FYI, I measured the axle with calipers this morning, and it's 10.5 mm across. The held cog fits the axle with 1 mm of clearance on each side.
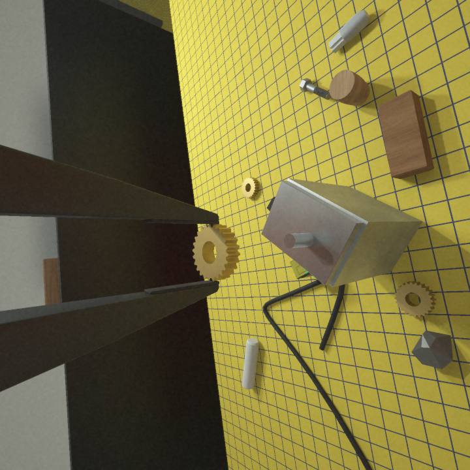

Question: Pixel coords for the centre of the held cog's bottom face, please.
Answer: [220, 251]
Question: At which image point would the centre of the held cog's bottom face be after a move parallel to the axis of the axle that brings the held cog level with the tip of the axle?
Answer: [296, 245]
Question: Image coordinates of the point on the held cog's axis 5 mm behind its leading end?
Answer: [214, 252]
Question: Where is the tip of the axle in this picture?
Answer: [289, 241]
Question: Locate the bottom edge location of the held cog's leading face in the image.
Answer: [222, 276]
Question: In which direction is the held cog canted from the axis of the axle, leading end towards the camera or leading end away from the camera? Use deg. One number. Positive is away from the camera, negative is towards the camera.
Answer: 5
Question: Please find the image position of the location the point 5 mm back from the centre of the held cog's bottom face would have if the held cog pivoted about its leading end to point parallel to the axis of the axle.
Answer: [213, 252]
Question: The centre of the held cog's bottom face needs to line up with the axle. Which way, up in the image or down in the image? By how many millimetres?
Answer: 3 mm up
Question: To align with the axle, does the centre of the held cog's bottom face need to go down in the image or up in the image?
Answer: Up
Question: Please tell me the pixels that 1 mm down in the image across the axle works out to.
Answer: 1.4
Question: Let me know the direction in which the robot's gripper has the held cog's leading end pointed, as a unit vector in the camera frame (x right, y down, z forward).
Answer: [0.73, 0.00, 0.68]
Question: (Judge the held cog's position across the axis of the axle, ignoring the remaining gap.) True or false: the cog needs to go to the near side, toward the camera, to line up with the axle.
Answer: False
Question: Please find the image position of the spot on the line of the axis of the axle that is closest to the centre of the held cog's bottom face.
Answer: [214, 246]
